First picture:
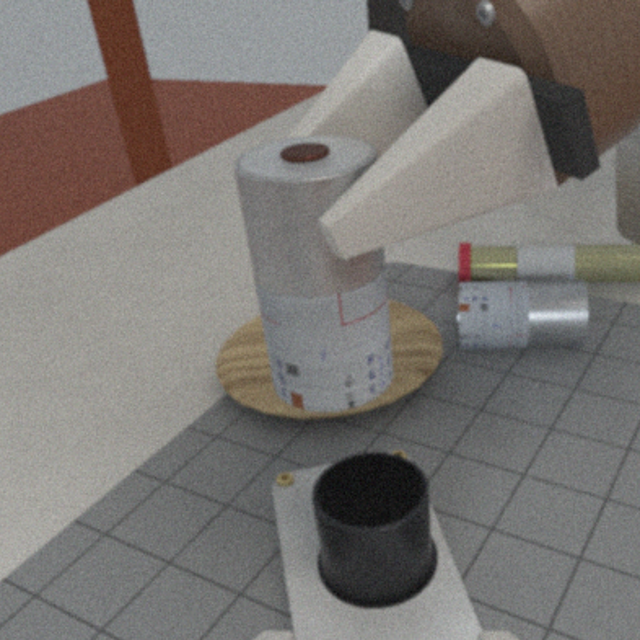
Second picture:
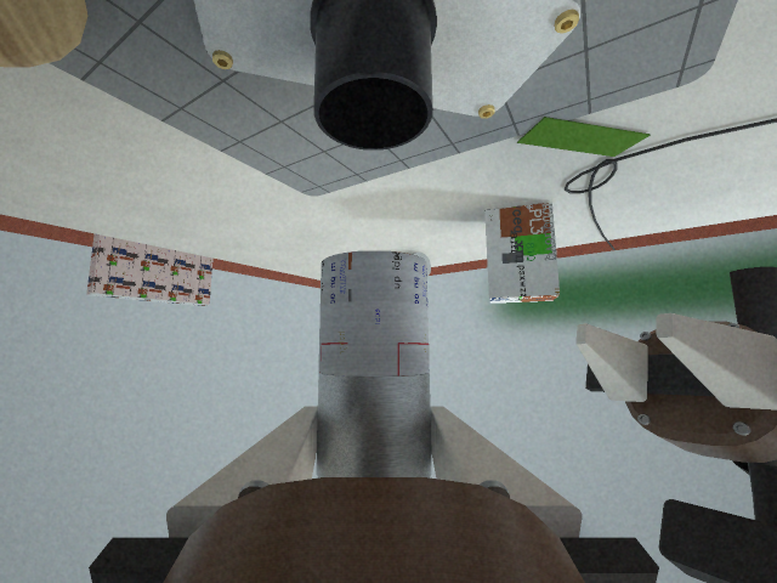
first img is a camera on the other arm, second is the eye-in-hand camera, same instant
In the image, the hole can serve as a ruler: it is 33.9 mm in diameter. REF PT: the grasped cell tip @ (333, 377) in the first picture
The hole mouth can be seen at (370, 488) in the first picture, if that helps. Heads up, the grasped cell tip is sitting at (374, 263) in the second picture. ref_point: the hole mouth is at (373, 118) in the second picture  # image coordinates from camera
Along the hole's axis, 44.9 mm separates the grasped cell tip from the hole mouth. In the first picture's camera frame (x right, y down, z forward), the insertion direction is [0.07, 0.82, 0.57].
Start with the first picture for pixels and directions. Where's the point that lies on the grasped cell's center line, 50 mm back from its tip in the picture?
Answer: (311, 202)

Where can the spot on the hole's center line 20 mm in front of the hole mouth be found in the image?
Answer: (365, 438)

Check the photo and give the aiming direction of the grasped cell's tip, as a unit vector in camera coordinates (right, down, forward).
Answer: [0.07, 0.82, 0.57]

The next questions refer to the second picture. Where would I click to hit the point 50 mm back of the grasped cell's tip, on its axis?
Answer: (374, 430)

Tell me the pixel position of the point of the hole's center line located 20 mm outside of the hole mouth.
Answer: (373, 178)

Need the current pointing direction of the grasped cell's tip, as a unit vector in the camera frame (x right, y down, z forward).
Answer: [0.00, -0.99, 0.16]

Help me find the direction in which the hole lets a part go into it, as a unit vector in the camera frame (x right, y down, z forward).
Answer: [0.00, -0.99, 0.16]

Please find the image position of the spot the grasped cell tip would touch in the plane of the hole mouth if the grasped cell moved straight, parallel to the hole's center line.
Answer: (374, 132)

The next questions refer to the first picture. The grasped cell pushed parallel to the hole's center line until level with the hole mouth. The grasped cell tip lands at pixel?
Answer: (349, 497)

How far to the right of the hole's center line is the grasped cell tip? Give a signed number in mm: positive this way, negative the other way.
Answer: -6.9

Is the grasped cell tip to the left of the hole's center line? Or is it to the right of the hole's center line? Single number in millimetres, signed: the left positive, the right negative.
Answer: 6.9

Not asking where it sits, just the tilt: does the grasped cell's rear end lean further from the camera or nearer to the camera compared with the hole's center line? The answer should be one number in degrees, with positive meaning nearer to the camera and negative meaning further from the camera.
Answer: 0.0

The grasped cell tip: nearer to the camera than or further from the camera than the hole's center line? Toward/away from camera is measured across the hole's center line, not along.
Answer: nearer
